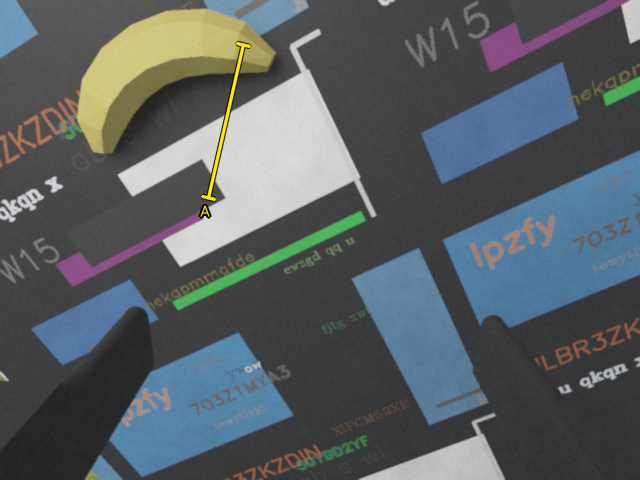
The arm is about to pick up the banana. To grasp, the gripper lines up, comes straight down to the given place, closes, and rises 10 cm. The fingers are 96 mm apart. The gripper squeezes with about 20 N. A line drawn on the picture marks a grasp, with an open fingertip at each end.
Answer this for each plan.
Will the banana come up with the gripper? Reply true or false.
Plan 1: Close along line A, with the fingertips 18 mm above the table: false
